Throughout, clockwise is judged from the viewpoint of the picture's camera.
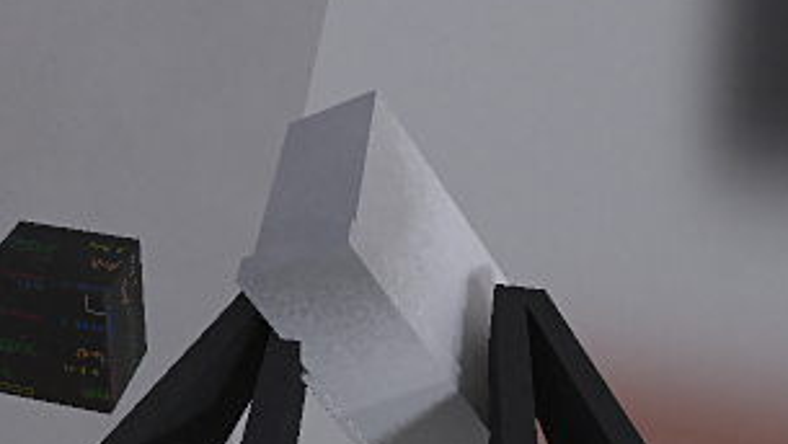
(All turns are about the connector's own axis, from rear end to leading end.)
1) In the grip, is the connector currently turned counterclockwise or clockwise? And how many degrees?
counterclockwise, 31.6°
